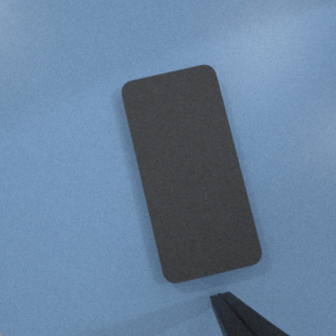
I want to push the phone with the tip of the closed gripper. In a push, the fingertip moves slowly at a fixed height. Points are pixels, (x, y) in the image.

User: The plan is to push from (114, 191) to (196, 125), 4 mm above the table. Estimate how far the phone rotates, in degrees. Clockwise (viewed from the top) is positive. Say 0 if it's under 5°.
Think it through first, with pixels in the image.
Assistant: In the image, it goes mostly right.
The center of mass is at (189, 171).
The push's line passes above the center of mass.
Pushing right, above the center of mass, turns it clockwise.
Answer: 35
